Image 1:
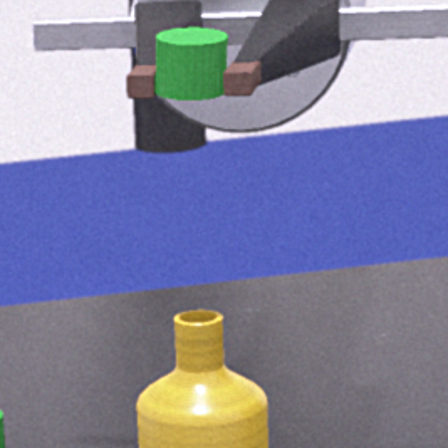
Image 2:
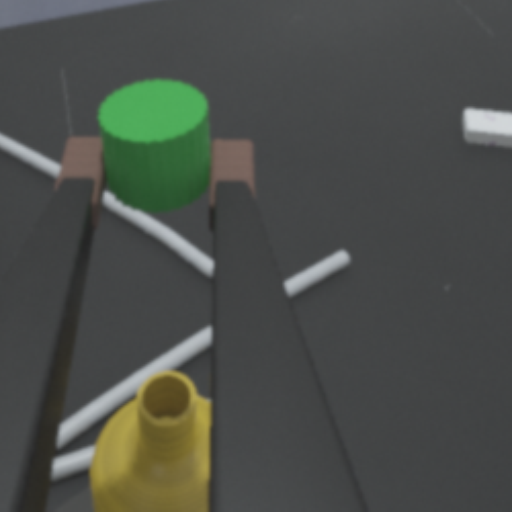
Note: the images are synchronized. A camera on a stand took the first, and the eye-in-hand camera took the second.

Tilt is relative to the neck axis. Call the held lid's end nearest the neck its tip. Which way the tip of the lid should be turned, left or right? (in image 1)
It should be turned to the right.

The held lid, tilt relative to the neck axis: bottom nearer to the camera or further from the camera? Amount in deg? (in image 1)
4° further

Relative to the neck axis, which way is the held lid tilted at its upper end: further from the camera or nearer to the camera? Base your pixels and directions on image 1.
Nearer
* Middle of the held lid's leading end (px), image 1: (190, 91)
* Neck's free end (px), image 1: (198, 316)
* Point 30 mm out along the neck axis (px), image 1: (194, 219)
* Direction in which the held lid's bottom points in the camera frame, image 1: [0.04, 0.91, 0.40]
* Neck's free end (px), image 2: (166, 396)
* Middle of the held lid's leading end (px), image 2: (160, 178)
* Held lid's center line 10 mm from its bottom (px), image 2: (155, 135)
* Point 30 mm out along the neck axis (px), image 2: (164, 311)
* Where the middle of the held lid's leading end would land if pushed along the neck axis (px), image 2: (164, 393)
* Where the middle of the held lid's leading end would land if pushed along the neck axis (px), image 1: (199, 317)
